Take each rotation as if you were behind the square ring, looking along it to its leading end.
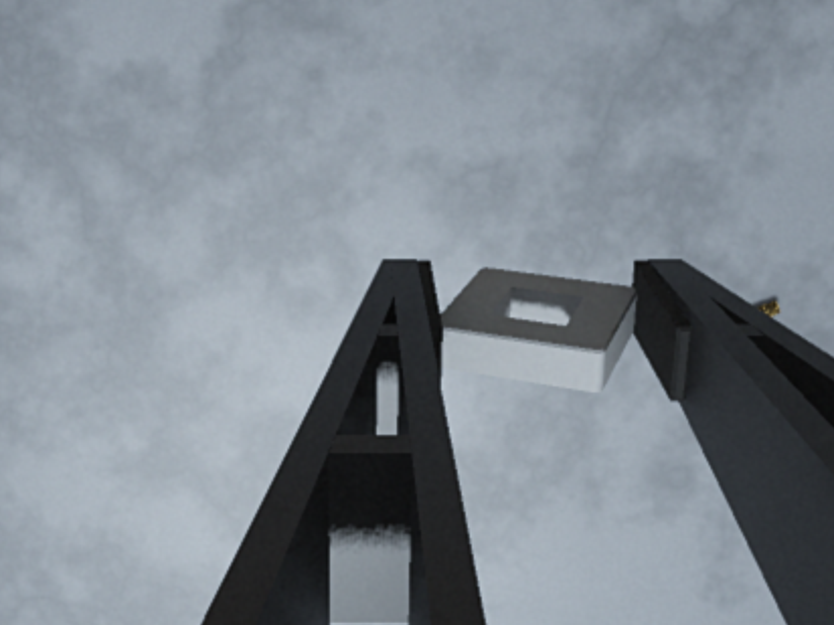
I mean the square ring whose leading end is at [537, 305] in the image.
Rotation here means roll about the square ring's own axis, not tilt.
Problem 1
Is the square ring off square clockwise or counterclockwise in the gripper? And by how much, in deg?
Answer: 23 degrees counterclockwise
